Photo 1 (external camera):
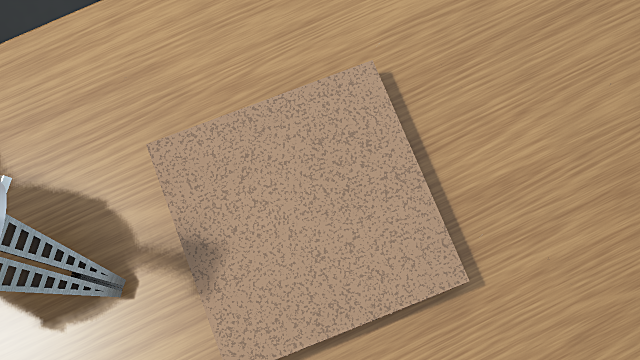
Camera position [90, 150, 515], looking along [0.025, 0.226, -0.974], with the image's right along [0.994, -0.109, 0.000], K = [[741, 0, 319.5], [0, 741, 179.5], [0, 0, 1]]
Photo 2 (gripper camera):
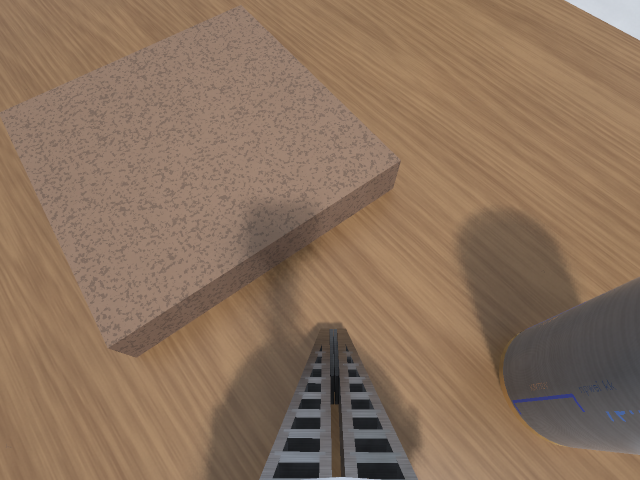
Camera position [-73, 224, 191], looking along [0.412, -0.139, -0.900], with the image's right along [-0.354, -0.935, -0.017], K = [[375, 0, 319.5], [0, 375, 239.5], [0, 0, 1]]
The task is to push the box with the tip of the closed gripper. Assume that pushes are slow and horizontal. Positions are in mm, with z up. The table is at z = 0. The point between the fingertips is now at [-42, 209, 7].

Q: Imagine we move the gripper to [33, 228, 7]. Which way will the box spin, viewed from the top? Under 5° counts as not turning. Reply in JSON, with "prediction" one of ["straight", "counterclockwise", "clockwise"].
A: {"prediction": "straight"}

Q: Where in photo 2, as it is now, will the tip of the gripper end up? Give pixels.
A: [251, 226]
